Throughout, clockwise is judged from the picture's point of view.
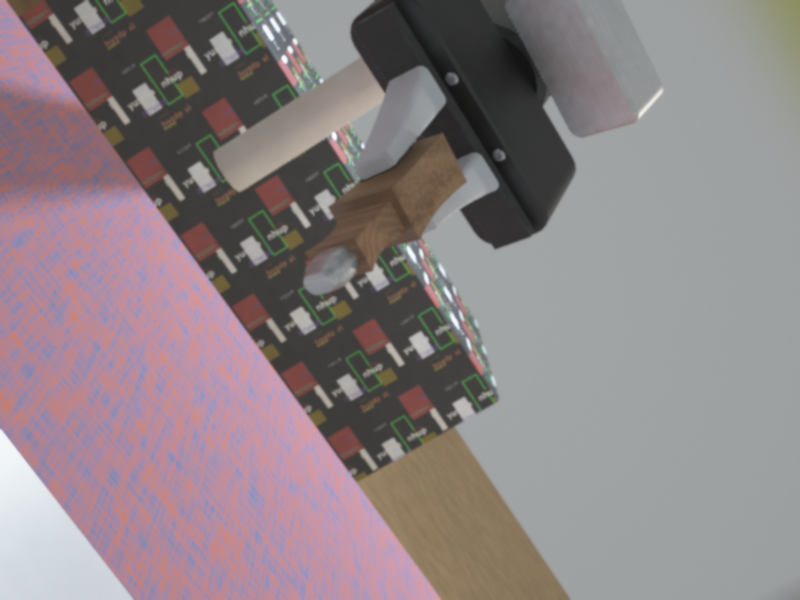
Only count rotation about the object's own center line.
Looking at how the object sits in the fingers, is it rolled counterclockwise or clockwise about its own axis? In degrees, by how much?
Clockwise, 5°
